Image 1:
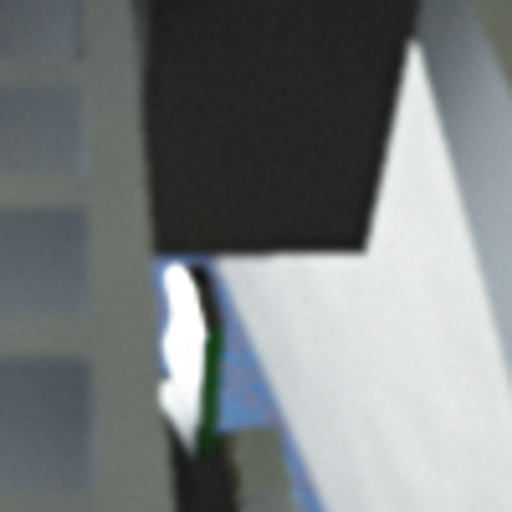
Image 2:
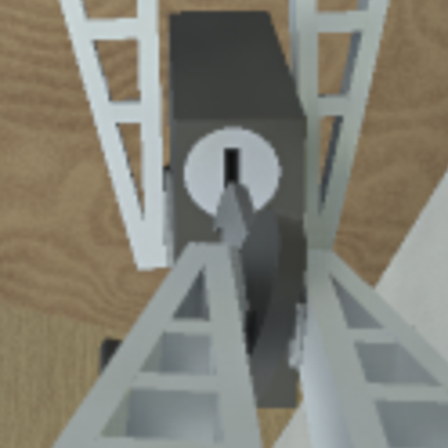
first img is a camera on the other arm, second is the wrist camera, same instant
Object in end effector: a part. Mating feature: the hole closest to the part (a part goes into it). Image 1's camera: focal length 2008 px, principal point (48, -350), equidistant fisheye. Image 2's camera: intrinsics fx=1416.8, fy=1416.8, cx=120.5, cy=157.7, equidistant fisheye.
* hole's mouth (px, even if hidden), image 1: (225, 181)
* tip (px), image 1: (197, 275)
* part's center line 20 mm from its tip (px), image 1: (190, 408)
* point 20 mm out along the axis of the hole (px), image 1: (204, 330)
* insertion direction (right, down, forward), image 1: [0.03, -0.84, -0.54]
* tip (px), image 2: (227, 201)
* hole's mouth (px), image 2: (232, 173)
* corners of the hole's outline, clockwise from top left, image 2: (223, 147), (240, 147), (240, 199), (223, 199)
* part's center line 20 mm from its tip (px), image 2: (244, 260)
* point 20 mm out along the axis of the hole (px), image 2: (240, 225)
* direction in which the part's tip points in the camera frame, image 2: [-0.03, -0.33, 0.94]
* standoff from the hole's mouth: 11.9 mm
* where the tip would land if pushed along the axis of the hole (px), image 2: (223, 172)
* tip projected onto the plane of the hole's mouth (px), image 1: (209, 183)

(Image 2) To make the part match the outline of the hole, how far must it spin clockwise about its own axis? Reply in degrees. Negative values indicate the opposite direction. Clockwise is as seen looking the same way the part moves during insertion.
-19

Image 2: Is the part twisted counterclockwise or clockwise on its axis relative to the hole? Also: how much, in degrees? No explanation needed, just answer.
19° clockwise

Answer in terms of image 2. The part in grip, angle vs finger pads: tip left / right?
left

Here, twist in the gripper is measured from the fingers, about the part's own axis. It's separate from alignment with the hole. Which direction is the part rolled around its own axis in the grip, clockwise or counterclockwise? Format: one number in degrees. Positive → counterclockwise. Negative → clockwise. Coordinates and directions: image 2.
-14

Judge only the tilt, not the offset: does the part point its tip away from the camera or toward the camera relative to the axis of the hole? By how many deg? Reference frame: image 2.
1° toward

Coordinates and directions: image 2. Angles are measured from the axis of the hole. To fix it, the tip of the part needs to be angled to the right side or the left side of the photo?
It needs to be angled to the right side.
